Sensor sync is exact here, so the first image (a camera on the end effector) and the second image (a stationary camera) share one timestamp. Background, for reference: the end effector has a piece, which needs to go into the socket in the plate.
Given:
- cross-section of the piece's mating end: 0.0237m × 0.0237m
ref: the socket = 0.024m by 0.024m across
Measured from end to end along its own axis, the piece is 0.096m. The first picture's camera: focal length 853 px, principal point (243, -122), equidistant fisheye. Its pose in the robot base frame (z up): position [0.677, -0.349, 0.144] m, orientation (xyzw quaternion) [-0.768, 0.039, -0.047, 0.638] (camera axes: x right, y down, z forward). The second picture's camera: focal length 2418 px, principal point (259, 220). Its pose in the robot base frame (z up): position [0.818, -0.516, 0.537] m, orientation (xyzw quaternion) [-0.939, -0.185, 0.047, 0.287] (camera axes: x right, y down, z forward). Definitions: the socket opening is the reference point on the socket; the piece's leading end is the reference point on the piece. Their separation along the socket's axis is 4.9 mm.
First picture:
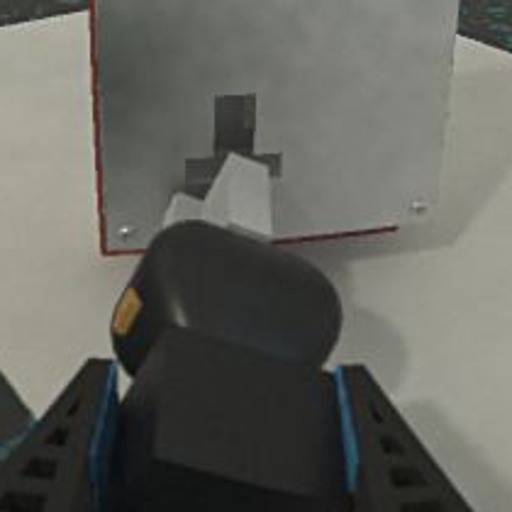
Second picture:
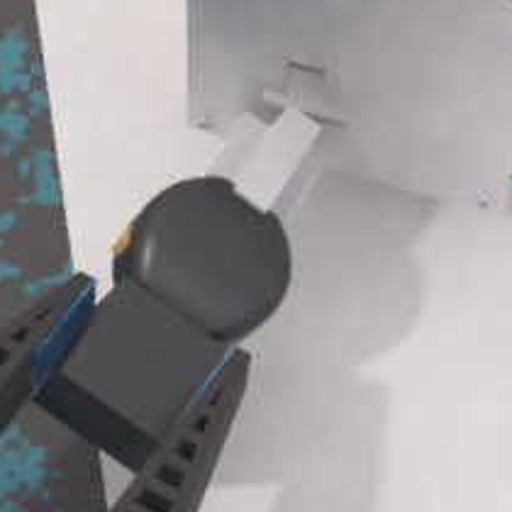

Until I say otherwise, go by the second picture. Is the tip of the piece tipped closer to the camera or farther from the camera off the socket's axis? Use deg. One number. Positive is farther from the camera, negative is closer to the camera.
-4.3
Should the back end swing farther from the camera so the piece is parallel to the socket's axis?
No
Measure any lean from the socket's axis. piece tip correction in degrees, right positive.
-9.5
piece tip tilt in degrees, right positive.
9.5
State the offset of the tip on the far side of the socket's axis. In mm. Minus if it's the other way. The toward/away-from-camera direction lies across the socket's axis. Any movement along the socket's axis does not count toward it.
12.8
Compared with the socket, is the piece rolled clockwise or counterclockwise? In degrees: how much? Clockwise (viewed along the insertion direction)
23.2° clockwise
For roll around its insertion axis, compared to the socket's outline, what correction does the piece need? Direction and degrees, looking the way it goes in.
Counterclockwise 23.2°
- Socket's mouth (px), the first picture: (234, 139)
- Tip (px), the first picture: (228, 194)
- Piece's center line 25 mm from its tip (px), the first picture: (227, 256)
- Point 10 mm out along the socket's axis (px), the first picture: (241, 159)
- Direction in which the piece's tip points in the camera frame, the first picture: [0.00, -0.22, 0.97]
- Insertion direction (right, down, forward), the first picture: [-0.18, -0.18, 0.97]
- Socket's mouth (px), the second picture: (305, 89)
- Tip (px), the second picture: (290, 131)
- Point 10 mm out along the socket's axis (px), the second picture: (292, 119)
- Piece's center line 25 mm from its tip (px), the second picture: (243, 203)
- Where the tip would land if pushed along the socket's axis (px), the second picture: (296, 116)
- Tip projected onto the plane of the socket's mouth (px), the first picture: (225, 184)
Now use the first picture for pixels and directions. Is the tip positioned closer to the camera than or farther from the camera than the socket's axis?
Farther
